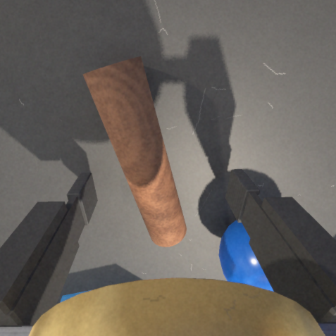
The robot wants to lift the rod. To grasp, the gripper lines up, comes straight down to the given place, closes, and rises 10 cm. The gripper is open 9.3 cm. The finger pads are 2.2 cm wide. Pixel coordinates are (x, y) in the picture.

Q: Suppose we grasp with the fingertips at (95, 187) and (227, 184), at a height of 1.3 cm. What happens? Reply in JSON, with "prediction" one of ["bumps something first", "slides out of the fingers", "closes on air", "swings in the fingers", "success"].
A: {"prediction": "success"}
